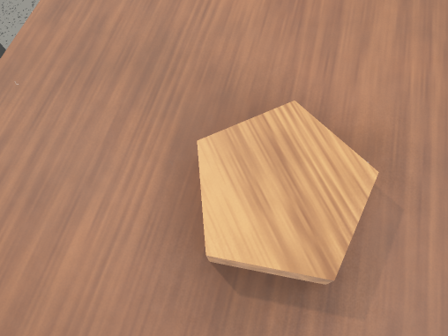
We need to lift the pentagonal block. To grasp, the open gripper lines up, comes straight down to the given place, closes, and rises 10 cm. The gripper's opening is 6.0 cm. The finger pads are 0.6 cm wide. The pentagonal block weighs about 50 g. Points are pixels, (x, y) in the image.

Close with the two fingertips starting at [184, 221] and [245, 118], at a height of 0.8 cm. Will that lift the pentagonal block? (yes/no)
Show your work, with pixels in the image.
Way in: clear.
The fingers overlap it by 1.0 cm from their tips.
They meet a corner or a slope.
That's too steep for friction to hold.
Answer: no
